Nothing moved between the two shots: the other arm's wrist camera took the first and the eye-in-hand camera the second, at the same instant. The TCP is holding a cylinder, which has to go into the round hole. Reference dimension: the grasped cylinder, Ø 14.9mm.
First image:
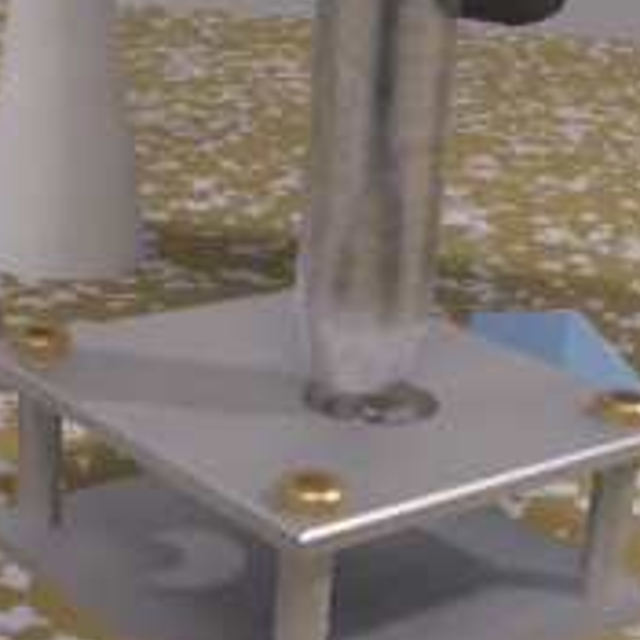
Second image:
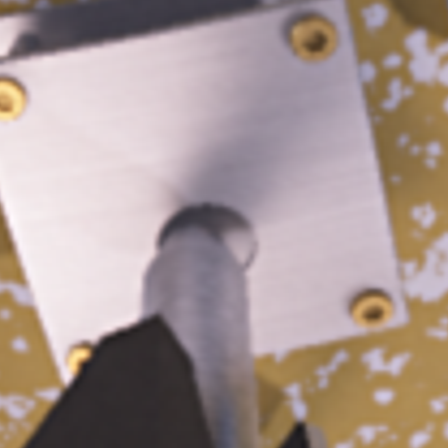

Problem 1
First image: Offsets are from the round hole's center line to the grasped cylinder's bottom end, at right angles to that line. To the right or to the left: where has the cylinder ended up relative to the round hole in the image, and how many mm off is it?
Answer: To the left, 2 mm
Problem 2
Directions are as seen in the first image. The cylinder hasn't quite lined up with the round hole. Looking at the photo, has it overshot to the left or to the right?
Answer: It has overshot to the left.
